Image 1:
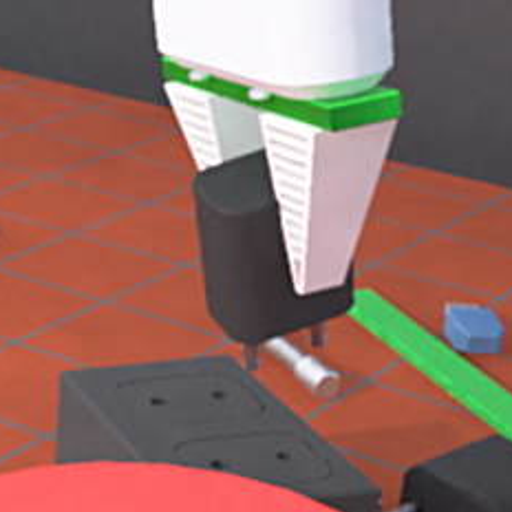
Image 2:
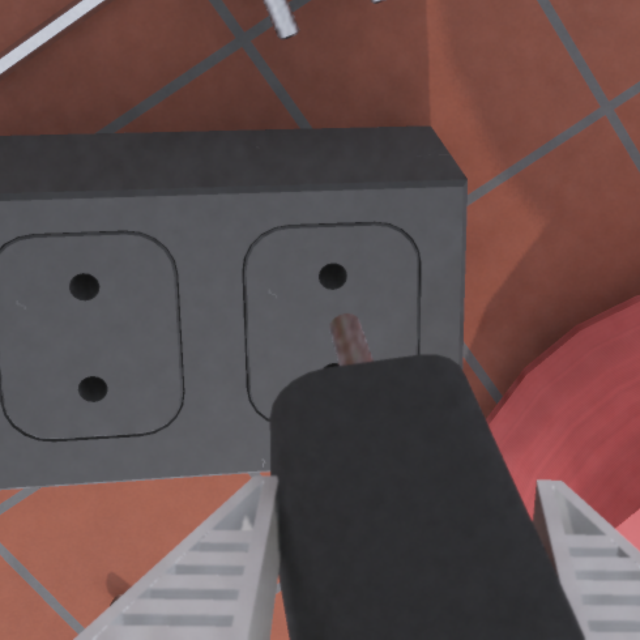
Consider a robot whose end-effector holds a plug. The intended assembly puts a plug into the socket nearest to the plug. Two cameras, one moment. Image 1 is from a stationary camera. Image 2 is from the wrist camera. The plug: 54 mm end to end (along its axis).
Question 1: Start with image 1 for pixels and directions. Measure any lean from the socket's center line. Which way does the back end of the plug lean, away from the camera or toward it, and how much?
Toward the camera, 14 degrees.
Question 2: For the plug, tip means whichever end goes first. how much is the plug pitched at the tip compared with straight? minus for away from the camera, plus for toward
-14°
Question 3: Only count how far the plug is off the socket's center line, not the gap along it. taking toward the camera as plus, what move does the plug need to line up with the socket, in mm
+3 mm
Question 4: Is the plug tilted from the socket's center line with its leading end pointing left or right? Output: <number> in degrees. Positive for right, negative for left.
9
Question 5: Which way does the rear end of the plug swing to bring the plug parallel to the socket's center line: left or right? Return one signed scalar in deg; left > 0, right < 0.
-9
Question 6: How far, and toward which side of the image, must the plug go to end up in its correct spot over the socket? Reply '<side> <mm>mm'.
left 6mm
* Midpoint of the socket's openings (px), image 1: (252, 460)
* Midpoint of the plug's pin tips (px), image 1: (285, 356)
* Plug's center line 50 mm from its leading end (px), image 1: (270, 186)
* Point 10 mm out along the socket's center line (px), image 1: (256, 426)
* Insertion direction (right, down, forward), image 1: [-0.06, 0.88, 0.47]
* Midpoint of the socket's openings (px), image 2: (333, 326)
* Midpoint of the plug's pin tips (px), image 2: (341, 375)
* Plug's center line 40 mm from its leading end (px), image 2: (419, 636)
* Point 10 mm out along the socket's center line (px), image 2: (337, 353)
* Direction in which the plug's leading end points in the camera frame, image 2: [-0.25, -0.48, 0.84]
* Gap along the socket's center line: 29 mm
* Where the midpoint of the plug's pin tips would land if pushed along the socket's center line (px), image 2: (330, 292)
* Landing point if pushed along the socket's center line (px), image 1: (274, 457)
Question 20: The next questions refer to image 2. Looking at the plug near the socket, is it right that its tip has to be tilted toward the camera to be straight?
No
